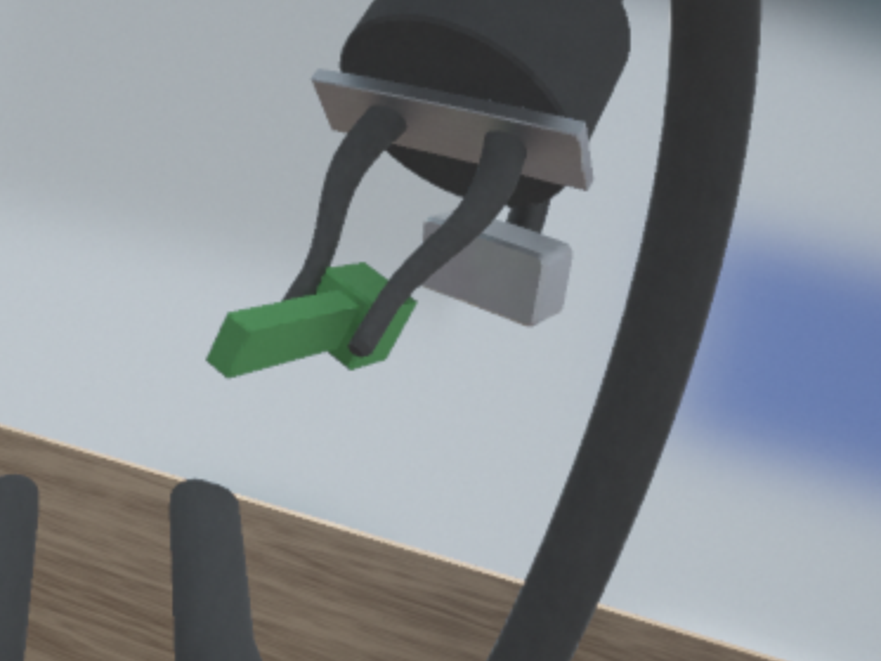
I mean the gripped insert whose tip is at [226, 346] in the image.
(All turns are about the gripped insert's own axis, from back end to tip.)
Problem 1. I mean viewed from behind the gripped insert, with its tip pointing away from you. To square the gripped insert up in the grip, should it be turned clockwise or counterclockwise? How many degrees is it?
19 degrees clockwise
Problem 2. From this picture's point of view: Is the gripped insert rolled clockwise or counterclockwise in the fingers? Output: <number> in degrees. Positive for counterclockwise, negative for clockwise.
-19
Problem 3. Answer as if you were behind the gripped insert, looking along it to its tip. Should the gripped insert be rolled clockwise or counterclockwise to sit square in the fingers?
clockwise
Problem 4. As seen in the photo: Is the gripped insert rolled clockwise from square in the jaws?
yes
